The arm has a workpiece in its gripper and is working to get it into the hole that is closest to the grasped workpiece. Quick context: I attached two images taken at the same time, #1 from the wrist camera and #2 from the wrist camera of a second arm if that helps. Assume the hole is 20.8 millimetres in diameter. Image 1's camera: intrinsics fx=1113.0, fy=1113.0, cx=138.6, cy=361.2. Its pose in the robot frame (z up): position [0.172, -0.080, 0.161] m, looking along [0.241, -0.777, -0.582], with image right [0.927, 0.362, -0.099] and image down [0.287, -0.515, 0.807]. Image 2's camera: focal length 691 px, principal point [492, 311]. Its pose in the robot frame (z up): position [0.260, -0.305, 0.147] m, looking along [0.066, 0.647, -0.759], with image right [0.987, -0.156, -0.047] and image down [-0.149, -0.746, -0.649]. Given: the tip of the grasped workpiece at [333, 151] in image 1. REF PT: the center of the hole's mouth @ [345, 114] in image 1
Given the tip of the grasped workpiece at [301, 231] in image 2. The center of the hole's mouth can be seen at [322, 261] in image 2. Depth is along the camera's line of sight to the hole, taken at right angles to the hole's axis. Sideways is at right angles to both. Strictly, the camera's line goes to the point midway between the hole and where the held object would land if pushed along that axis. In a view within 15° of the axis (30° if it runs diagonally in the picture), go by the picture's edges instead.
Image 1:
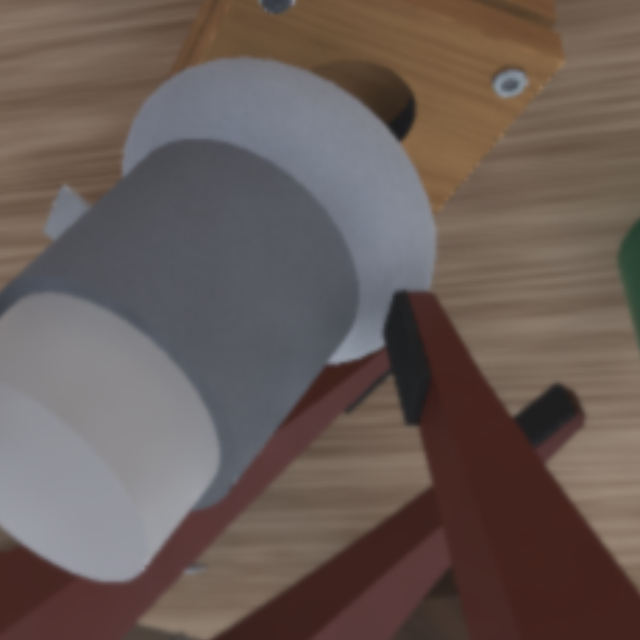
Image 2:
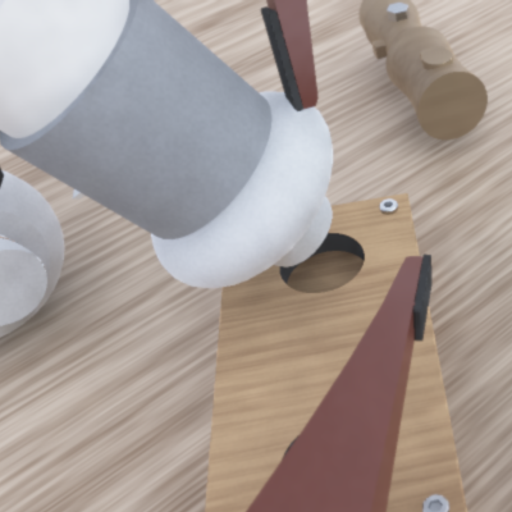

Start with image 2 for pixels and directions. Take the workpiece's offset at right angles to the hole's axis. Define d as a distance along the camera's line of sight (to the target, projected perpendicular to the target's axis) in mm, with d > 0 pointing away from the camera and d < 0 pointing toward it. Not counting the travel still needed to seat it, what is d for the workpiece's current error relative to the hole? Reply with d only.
1
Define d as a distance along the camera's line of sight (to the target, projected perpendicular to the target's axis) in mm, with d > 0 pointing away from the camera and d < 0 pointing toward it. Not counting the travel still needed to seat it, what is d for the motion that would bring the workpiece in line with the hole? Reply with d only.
-1
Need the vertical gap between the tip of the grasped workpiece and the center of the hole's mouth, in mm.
10 mm
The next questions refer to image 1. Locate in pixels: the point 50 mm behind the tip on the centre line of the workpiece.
[139, 364]
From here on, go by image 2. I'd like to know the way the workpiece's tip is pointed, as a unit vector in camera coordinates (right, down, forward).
[0.50, 0.42, 0.76]
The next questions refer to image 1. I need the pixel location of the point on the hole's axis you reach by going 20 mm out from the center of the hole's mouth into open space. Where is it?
[347, 210]
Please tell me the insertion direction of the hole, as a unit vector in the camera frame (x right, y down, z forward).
[0.10, -0.81, 0.58]
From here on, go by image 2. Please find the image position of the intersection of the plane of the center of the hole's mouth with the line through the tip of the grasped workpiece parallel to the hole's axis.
[311, 260]
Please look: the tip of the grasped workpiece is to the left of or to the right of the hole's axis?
left
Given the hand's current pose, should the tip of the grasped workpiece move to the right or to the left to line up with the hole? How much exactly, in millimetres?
right, 2 mm
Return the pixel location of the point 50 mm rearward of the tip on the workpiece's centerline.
[103, 88]
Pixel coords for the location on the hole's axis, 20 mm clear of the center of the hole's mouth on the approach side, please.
[301, 198]
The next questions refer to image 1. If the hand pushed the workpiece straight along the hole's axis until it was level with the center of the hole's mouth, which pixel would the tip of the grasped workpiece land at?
[333, 105]
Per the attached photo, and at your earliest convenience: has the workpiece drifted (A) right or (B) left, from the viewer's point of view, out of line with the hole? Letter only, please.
B
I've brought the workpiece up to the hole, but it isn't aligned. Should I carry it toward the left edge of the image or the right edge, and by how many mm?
The right edge, 2 mm
